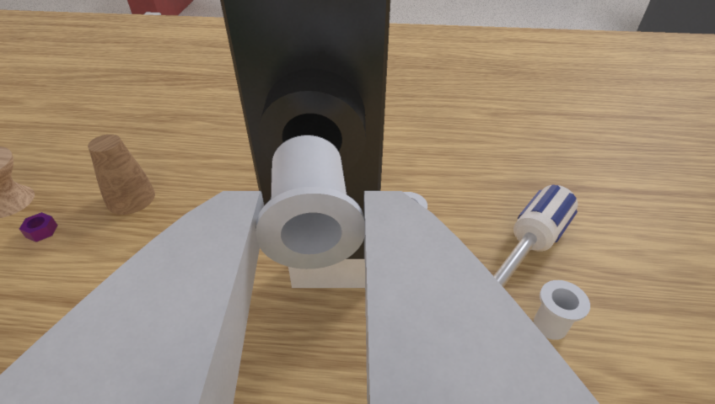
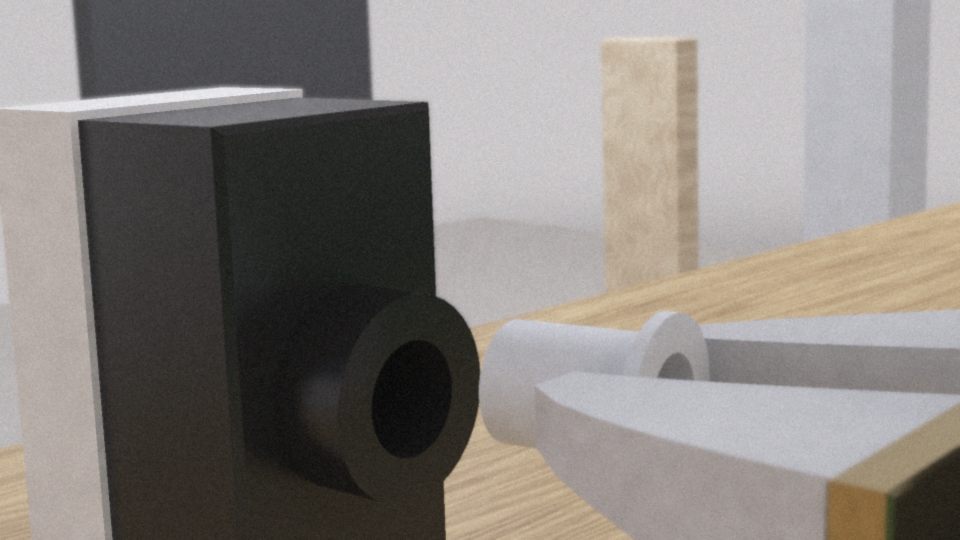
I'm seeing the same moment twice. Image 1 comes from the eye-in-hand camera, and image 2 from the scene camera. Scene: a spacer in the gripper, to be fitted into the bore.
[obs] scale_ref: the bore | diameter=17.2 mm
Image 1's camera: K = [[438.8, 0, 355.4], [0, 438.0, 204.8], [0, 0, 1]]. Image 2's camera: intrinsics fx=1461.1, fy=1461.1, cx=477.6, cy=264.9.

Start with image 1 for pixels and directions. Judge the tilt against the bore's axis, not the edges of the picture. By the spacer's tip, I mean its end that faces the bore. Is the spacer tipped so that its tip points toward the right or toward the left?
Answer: Its tip points toward the left.
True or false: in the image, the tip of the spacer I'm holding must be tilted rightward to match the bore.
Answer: True
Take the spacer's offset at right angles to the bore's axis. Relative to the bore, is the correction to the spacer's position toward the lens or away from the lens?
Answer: Away from the lens
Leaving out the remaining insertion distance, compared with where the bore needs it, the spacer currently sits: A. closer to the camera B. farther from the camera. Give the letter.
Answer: A
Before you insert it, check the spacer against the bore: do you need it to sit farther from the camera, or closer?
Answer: Farther
